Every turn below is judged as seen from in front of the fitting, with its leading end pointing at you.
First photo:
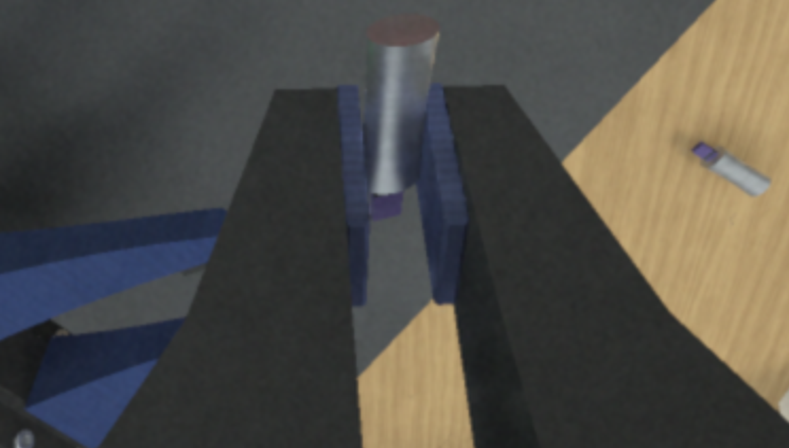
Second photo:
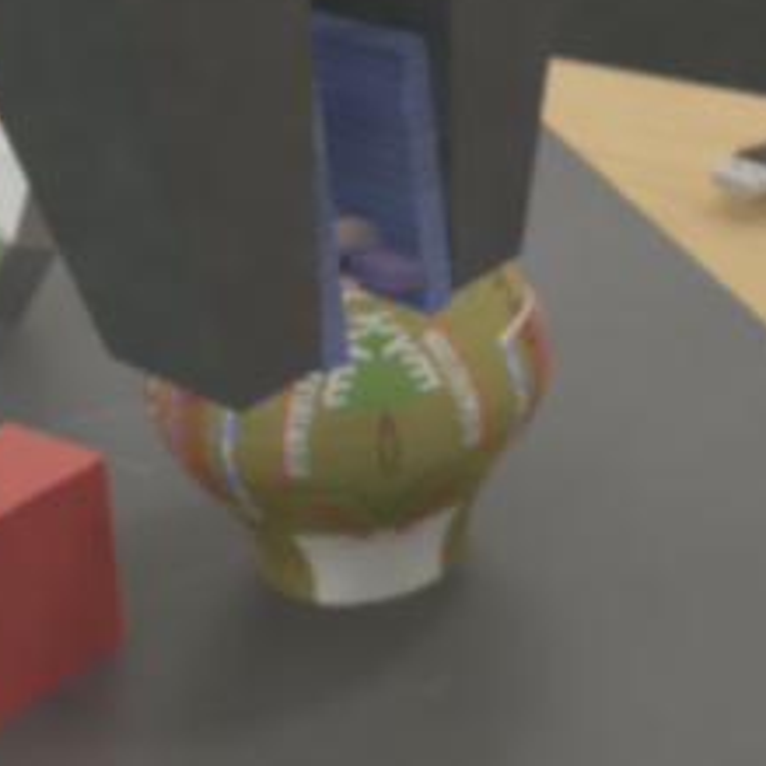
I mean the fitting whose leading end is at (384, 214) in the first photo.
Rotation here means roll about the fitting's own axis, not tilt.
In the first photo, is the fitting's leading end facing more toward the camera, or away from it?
Away
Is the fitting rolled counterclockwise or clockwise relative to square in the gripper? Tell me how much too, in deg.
17 degrees clockwise
